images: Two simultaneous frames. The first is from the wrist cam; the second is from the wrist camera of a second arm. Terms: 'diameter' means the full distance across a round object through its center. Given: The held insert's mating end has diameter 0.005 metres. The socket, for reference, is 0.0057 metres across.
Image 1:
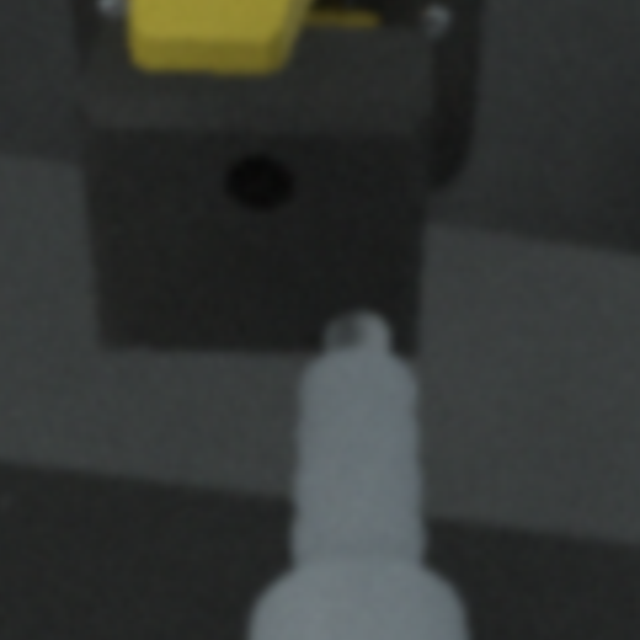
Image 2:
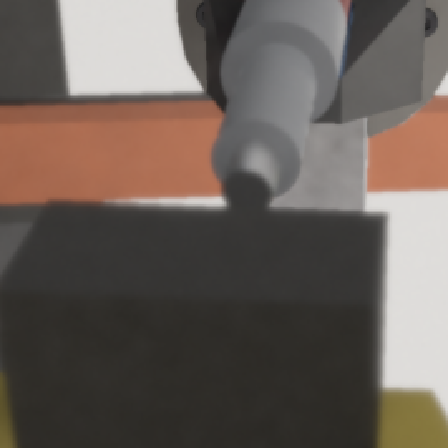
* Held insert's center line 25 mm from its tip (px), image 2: x=276, y=86
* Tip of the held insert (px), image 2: x=247, y=192
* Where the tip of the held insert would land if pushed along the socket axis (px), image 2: x=228, y=254
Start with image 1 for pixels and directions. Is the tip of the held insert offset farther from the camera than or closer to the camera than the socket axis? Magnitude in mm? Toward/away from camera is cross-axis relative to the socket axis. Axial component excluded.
5.4 mm farther
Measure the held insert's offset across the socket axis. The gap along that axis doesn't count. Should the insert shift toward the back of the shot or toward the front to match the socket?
Toward the front
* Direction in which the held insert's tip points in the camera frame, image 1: [-0.06, -0.55, 0.83]
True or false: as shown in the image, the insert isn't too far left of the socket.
True
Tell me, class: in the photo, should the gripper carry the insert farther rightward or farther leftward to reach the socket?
It should carry it farther leftward.
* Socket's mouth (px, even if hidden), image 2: x=302, y=344
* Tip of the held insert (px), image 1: x=357, y=336
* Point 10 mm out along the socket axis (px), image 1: x=248, y=258
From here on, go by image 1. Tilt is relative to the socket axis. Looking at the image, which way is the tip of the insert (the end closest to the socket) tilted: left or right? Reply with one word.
left
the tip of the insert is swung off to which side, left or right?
left
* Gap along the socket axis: 11.7 mm
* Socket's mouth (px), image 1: x=260, y=186
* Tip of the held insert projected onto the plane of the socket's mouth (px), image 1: x=361, y=248
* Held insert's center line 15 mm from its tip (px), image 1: x=358, y=476
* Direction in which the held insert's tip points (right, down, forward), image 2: [-0.02, 0.49, -0.87]
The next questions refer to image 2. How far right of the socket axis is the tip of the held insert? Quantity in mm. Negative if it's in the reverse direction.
-7.7
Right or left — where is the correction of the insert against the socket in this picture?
Right
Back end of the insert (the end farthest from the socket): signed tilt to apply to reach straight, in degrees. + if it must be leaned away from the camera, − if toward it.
2°
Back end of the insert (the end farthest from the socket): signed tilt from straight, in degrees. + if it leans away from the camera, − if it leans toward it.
-2°
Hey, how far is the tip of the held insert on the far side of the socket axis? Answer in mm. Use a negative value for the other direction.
-7.1
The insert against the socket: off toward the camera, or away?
toward the camera
